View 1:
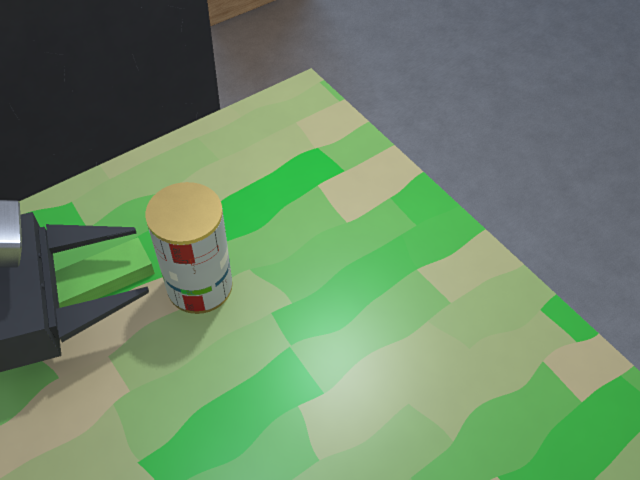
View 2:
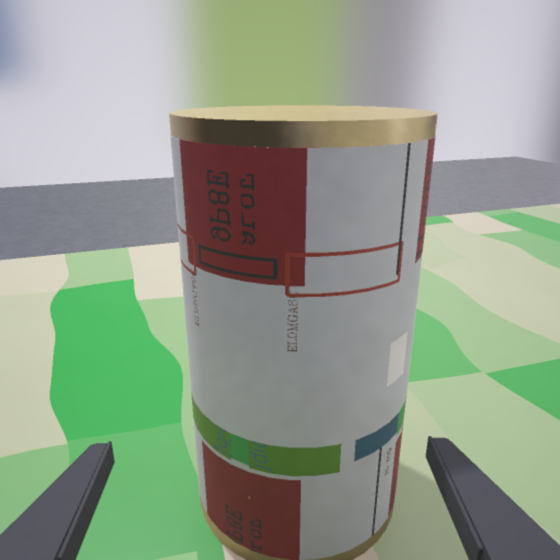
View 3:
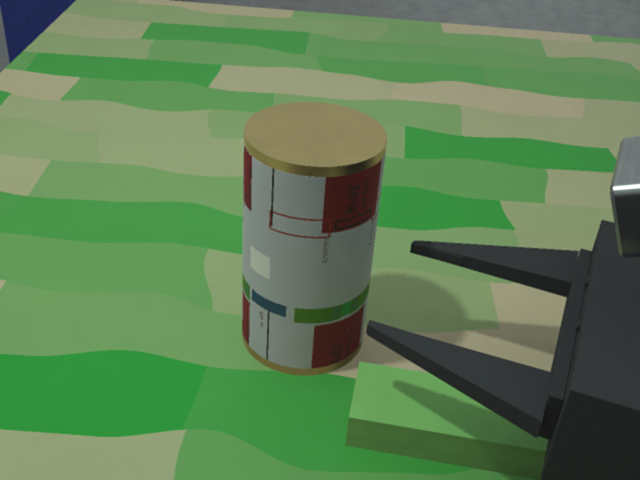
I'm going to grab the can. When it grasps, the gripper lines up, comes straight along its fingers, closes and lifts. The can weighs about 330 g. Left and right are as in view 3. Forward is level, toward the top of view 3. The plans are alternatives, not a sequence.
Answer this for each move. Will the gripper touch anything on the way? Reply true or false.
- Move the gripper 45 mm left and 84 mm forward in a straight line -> true
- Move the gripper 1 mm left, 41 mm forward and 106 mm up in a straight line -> false
